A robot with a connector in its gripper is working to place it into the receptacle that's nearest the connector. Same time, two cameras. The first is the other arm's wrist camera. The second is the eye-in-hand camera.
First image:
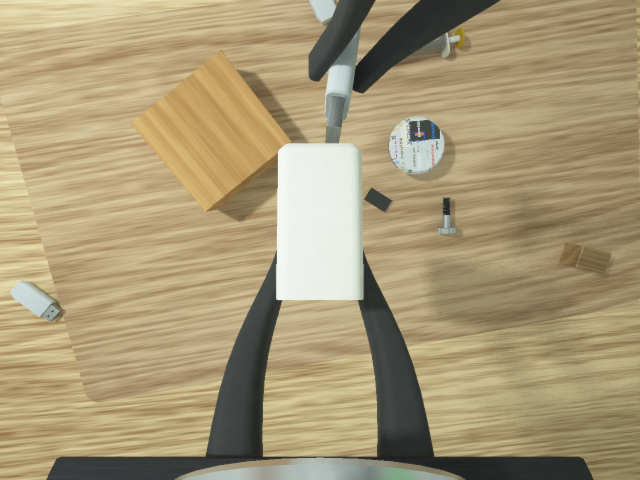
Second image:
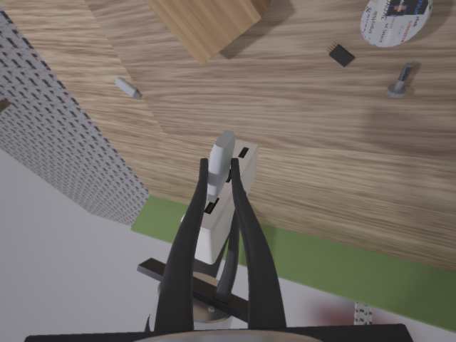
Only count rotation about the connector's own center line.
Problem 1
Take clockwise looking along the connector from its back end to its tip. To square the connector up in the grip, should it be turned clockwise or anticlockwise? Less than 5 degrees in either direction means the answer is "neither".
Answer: Anticlockwise
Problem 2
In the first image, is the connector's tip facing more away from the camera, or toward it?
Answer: Toward
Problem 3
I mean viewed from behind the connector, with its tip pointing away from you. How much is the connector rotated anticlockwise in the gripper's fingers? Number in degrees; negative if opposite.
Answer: -24
